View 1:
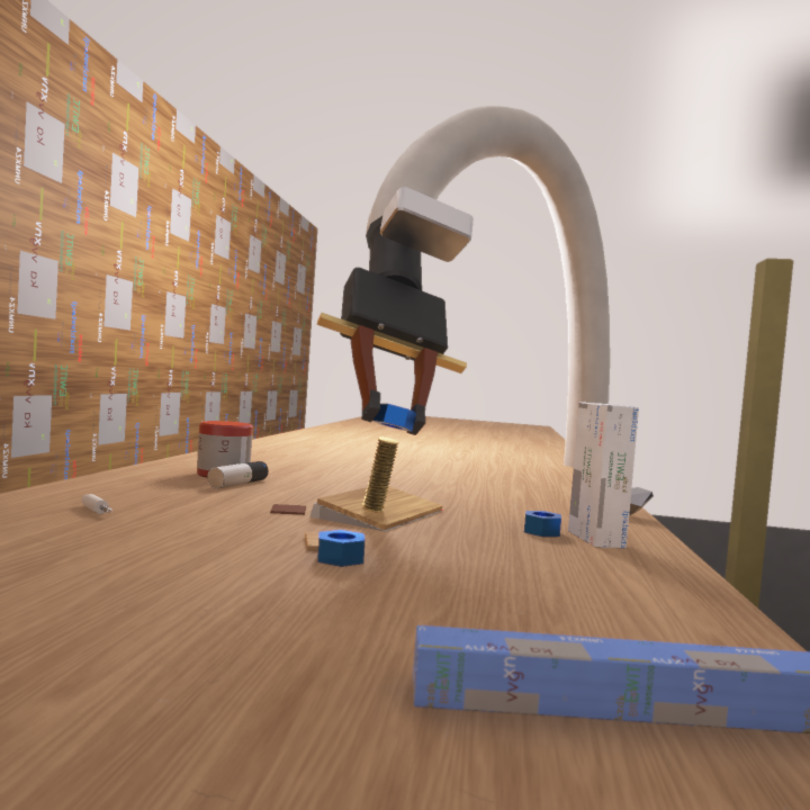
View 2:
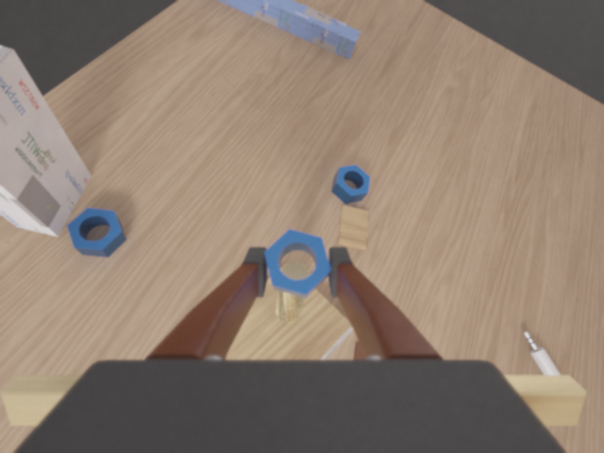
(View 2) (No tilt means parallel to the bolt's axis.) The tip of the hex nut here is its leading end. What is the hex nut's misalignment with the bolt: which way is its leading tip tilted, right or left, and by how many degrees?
Right, 3.2 degrees

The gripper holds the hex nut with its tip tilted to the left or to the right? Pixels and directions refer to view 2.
The tip is tilted to the right.

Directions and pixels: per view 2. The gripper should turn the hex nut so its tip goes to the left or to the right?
So the tip goes to the left.

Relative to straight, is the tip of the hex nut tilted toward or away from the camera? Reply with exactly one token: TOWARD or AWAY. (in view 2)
AWAY
